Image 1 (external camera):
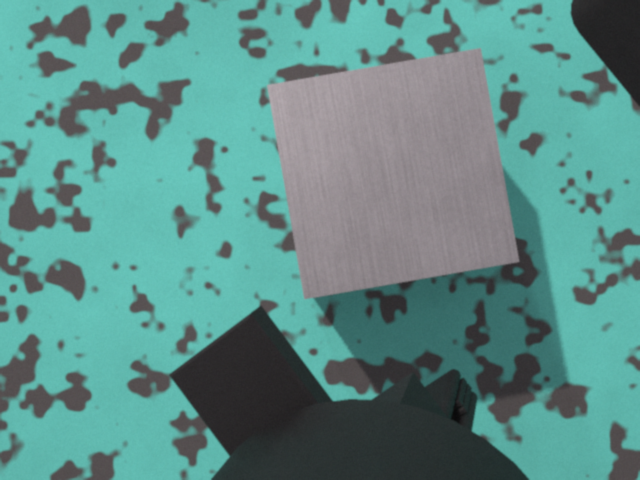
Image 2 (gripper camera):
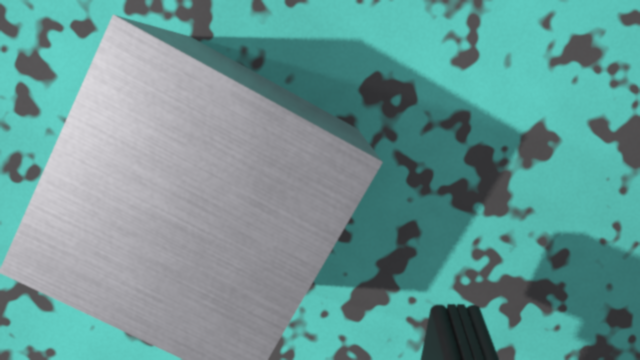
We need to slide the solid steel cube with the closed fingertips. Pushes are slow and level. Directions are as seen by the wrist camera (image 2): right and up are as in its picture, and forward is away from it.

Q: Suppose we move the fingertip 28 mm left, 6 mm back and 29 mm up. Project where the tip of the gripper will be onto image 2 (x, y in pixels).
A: (312, 203)

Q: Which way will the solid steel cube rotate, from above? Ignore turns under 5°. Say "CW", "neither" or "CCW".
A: CCW

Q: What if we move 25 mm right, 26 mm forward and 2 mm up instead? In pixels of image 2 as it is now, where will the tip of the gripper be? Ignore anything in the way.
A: (517, 300)
